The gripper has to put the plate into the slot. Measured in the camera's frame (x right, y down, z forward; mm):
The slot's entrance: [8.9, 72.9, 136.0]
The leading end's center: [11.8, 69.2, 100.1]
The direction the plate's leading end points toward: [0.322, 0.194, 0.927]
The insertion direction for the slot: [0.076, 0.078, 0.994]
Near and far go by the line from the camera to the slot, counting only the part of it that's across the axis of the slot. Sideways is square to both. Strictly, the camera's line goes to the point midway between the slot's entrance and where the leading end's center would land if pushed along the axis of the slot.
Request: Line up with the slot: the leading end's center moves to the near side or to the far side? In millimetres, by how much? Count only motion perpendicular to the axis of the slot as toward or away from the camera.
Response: 1 mm to the far side
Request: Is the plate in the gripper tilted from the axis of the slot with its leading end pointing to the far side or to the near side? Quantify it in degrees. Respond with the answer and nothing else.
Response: 7° to the far side
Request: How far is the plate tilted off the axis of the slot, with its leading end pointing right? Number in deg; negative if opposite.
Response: 14
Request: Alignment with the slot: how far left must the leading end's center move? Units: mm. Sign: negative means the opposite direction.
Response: 6
